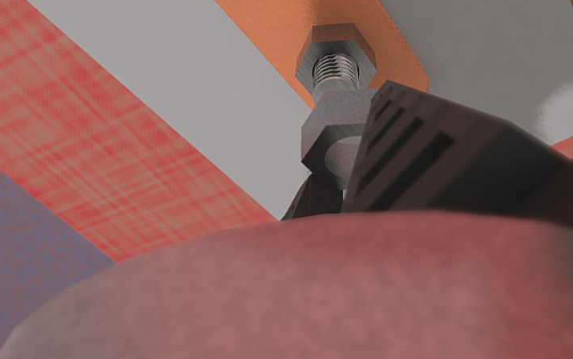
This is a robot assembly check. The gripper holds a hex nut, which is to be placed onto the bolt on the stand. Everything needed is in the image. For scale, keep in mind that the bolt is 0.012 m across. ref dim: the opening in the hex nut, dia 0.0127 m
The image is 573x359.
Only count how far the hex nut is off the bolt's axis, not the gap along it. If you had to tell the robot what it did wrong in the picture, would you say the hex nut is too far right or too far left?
I'd say it's too far right.
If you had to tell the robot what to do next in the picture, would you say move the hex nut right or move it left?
I'd say move it left.
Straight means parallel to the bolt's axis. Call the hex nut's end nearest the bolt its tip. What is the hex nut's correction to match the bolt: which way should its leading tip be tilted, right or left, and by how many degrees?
Right, 2 degrees
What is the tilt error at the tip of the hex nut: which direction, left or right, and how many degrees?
Left, 2°
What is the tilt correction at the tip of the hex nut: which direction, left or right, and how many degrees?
Right, 2°
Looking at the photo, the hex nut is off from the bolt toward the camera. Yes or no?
Yes
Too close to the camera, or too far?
Too close.
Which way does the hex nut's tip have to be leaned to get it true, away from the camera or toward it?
Away
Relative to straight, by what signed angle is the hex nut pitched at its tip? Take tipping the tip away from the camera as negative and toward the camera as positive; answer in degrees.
+6°
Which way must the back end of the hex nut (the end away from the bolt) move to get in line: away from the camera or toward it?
Toward it
